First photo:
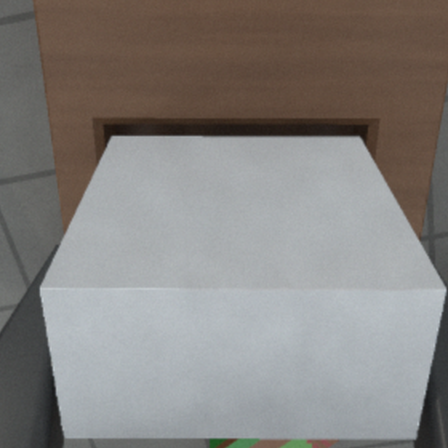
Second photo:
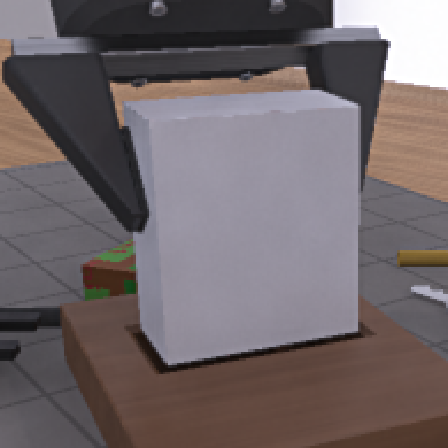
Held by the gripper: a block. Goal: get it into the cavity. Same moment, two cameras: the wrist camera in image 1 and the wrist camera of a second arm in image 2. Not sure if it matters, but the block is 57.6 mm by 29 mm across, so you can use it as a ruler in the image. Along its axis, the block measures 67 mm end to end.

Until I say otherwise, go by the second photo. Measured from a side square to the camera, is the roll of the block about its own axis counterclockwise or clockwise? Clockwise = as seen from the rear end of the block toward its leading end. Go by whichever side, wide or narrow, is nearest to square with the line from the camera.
Counterclockwise

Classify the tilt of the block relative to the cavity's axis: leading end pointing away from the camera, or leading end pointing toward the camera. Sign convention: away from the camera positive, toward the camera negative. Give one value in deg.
0

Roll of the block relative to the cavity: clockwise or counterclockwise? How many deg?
0°
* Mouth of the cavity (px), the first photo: (235, 193)
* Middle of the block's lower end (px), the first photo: (235, 193)
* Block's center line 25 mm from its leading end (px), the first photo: (236, 241)
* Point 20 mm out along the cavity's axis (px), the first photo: (236, 230)
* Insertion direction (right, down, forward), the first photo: [0.00, -0.49, 0.87]
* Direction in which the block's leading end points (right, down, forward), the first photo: [0.00, -0.49, 0.87]
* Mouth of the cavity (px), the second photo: (249, 330)
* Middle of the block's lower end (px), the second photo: (249, 330)
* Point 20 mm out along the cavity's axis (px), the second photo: (247, 266)
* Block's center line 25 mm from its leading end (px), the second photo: (246, 249)
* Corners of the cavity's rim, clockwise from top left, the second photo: (131, 327), (323, 296), (368, 333), (161, 371)
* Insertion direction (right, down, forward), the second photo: [-0.02, 0.92, 0.39]
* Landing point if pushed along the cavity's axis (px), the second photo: (249, 330)
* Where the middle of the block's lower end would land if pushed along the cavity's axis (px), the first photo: (235, 193)
